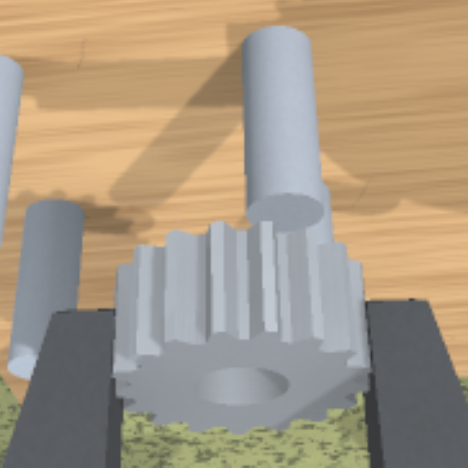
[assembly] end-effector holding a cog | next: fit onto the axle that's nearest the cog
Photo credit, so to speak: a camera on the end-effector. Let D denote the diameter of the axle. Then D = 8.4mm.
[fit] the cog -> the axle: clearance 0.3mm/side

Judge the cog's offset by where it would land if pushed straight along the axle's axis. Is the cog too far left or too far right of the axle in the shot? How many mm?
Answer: Left, 5.0 mm
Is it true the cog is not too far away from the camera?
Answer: Yes
